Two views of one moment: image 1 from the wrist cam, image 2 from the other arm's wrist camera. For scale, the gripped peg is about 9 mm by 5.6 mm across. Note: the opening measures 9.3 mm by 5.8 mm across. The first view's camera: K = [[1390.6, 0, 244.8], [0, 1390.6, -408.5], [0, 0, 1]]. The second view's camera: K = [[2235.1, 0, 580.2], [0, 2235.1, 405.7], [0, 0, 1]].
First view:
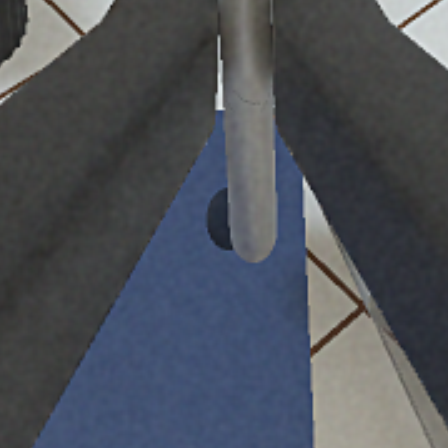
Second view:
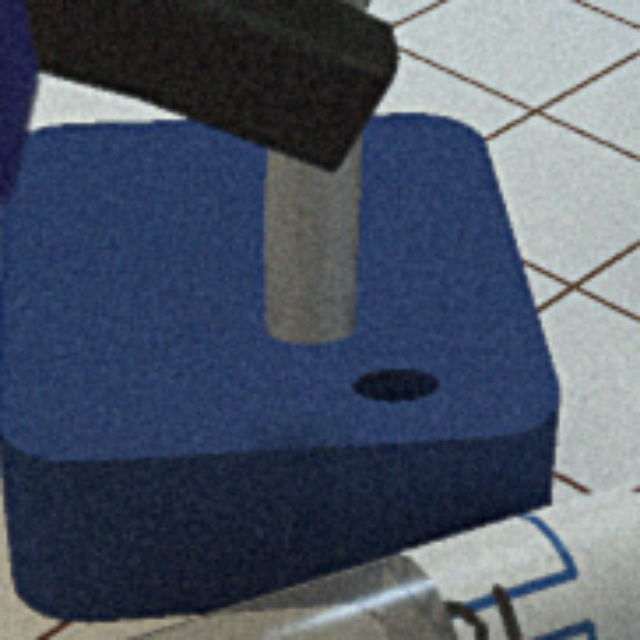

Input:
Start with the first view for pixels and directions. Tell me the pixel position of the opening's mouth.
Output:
(228,218)
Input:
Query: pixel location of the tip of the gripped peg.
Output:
(253,230)
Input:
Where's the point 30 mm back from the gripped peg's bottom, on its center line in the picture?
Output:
(245,43)
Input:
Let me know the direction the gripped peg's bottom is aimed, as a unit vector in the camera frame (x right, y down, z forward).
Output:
[0.03, 0.89, 0.46]
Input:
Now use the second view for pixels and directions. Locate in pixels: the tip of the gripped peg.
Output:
(310,329)
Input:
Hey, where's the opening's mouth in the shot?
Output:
(395,385)
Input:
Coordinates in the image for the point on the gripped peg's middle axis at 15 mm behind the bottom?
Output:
(313,201)
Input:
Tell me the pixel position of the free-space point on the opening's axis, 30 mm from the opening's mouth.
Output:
(403,138)
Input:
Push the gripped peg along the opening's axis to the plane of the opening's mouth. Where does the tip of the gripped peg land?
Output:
(310,407)
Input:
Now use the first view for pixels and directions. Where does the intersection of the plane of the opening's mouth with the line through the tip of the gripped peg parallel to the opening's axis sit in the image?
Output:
(253,284)
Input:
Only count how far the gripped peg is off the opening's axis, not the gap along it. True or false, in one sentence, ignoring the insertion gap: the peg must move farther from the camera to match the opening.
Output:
True, it must move farther from the camera.
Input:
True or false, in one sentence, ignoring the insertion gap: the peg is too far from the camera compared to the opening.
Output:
False, it is not too far from the camera.
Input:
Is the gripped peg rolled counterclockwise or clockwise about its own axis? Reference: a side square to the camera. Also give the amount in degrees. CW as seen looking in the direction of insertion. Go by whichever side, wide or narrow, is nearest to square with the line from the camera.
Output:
clockwise, 2°
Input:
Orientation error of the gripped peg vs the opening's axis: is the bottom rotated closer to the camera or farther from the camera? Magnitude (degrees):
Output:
closer, 1°
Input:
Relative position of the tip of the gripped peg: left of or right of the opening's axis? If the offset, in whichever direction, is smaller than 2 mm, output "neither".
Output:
right
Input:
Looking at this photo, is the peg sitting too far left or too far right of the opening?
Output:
It's sitting too far right.
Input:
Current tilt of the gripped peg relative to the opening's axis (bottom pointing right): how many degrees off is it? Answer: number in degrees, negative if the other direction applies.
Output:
+2
